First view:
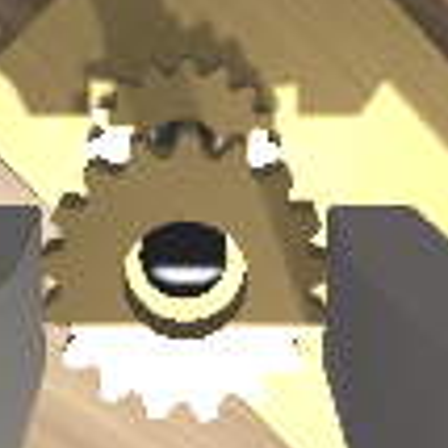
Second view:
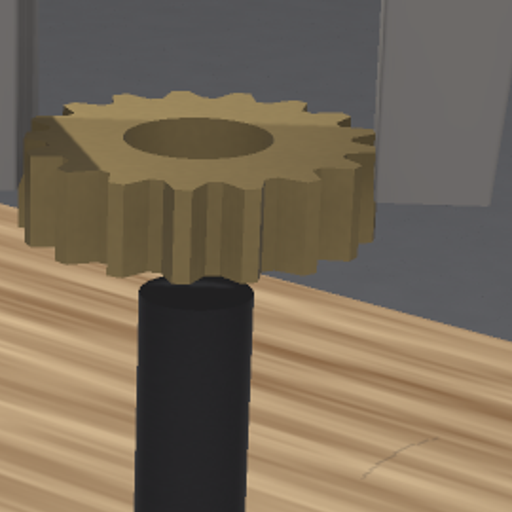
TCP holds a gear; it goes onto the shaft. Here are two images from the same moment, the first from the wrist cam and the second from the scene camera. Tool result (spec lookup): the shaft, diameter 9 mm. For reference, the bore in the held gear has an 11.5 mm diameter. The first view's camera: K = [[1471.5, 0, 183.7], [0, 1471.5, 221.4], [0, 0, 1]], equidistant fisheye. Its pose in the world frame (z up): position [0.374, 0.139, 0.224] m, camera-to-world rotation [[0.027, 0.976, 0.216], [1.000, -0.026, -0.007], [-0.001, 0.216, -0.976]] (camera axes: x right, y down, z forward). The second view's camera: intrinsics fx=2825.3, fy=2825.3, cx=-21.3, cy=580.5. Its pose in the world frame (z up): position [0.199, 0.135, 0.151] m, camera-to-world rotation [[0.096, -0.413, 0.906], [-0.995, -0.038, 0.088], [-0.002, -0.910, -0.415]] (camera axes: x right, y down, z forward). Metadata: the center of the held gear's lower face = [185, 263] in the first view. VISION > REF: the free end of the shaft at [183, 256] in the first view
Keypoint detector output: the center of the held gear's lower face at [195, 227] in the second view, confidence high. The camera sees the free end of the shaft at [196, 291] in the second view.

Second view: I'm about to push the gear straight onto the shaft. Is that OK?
Yes. It's lined up and straight, so guide it straight on.

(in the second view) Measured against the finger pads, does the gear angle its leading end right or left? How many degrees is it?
0°
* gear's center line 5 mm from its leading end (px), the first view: [185, 275]
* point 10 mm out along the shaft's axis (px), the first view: [183, 281]
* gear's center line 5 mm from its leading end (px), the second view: [197, 164]
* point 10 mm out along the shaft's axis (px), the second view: [200, 167]
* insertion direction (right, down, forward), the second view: [0.00, 0.91, 0.42]
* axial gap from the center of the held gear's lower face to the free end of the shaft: 5.4 mm
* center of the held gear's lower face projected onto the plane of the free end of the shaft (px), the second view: [193, 294]
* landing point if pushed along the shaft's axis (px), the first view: [185, 249]

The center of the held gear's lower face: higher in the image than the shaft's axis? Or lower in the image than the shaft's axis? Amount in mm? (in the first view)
higher, 0.7 mm
